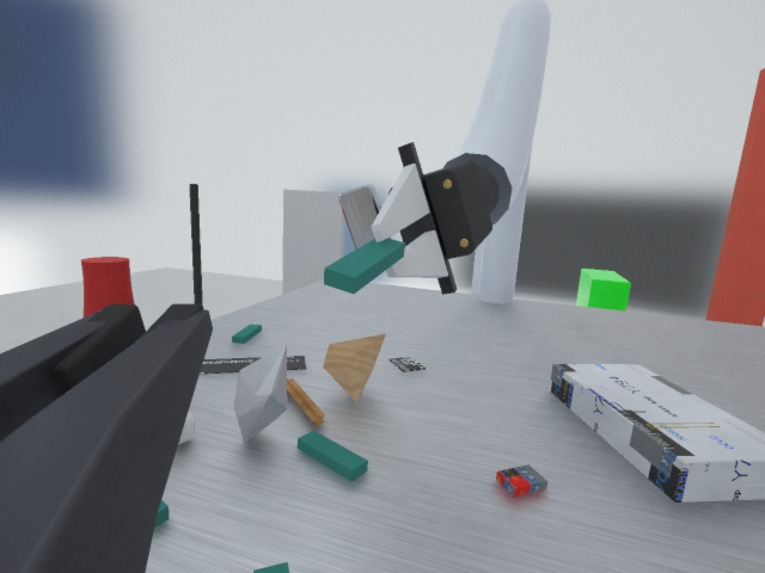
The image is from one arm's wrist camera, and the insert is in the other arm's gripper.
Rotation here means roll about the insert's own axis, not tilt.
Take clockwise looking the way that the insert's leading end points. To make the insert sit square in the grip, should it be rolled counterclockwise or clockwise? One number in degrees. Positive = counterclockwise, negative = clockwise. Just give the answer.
-27

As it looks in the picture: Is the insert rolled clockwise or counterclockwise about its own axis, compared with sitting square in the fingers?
Clockwise
